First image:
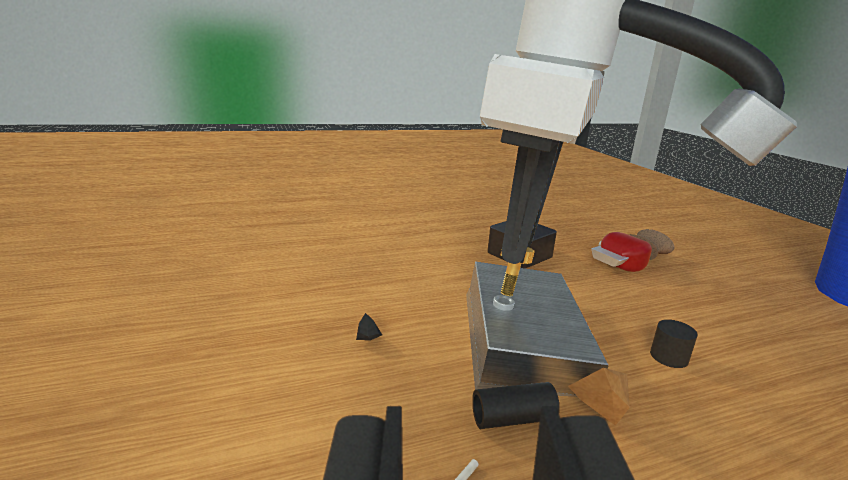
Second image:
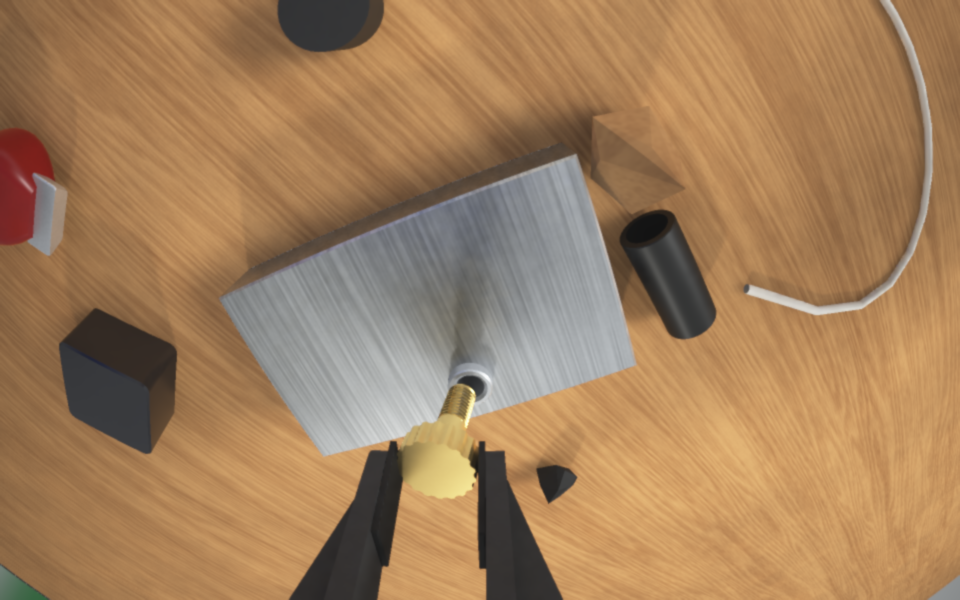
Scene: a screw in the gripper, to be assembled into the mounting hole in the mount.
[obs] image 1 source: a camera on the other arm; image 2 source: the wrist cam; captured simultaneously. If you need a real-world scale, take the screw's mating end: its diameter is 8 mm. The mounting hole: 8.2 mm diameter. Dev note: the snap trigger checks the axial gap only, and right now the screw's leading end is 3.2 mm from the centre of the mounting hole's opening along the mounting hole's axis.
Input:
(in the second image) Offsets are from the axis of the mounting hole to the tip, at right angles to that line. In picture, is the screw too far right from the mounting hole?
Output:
No
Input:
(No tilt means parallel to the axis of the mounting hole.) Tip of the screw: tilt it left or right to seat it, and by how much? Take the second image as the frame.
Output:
Left by 10°
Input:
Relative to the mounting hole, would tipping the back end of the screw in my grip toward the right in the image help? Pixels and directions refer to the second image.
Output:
Yes
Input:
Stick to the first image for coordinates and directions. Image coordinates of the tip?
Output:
[506, 294]
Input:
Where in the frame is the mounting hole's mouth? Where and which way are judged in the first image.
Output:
[504, 299]
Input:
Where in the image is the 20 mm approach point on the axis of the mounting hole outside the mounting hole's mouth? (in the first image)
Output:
[511, 270]
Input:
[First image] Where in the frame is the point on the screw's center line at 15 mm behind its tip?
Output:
[512, 271]
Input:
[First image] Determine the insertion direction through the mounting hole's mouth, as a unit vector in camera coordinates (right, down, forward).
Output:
[-0.15, 0.91, 0.38]
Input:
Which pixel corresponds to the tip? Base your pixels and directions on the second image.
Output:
[461, 394]
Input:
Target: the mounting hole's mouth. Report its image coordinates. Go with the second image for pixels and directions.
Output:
[470, 388]
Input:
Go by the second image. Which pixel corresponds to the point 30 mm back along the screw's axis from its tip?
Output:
[435, 470]
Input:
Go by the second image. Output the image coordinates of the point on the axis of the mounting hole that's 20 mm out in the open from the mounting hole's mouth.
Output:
[468, 435]
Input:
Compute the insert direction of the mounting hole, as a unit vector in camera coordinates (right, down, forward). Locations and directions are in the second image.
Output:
[0.00, -0.43, 0.90]
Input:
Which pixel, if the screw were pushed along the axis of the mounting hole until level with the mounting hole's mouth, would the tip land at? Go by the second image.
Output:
[462, 387]
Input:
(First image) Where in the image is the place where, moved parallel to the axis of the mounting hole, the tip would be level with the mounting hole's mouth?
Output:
[505, 298]
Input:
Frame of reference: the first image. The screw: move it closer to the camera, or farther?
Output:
Closer
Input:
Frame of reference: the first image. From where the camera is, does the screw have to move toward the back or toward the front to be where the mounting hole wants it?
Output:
front
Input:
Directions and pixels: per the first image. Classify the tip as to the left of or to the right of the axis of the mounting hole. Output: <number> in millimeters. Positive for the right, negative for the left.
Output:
+0.6
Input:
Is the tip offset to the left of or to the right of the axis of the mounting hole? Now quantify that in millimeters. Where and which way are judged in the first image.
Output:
right, 0.6 mm
